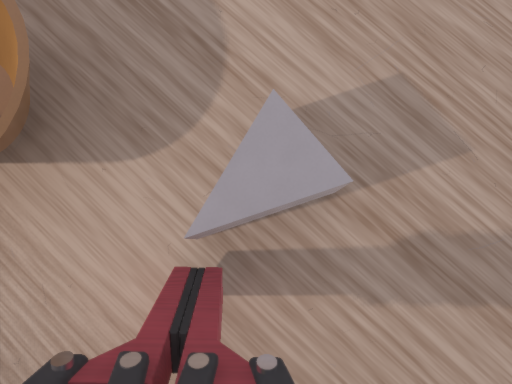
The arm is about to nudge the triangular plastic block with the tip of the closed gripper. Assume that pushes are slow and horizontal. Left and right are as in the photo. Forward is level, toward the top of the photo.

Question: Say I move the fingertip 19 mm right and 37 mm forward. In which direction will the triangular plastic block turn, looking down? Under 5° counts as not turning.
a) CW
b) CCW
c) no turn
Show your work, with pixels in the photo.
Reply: The push goes from (198, 284) to (252, 182).
In the photo, it goes mostly up.
The center of mass is at (269, 175).
The push's line passes left of the center of mass.
Pushing up, left of the center of mass, turns it clockwise.
Answer: a
